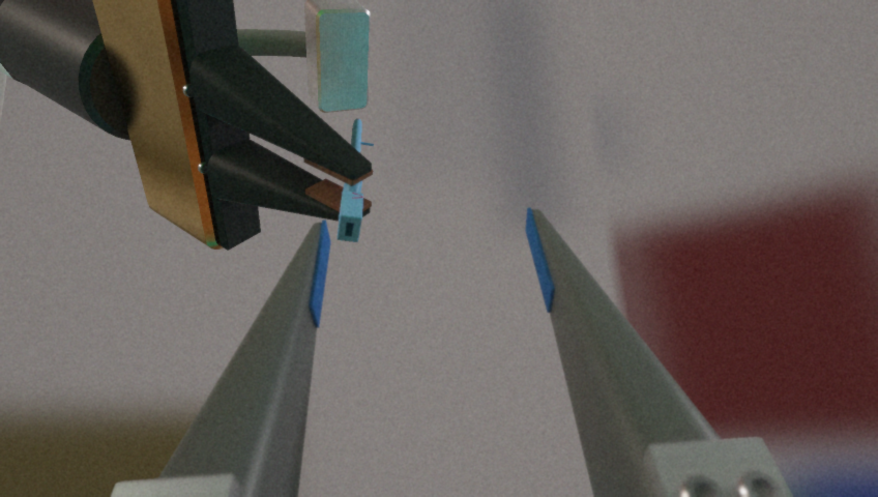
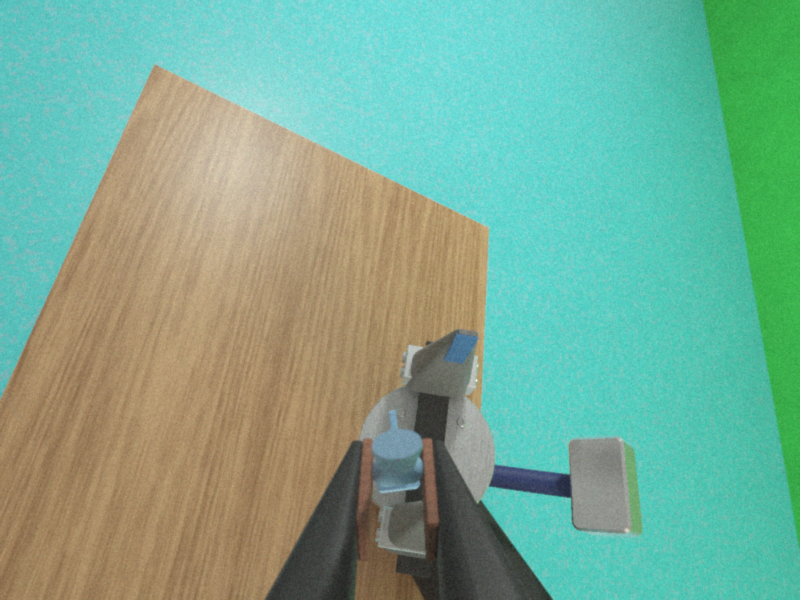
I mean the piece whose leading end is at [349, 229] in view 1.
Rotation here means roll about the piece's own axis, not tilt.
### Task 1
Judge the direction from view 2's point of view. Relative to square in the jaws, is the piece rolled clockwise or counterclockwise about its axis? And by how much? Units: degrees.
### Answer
Counterclockwise, 7 degrees

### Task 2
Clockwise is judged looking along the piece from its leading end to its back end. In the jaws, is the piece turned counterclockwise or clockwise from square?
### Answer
Clockwise

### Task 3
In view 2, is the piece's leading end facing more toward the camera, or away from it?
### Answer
Away

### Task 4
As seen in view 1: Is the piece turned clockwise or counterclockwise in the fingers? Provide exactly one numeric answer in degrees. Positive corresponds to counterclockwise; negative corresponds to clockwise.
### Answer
-7

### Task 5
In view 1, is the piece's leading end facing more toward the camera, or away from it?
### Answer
Toward
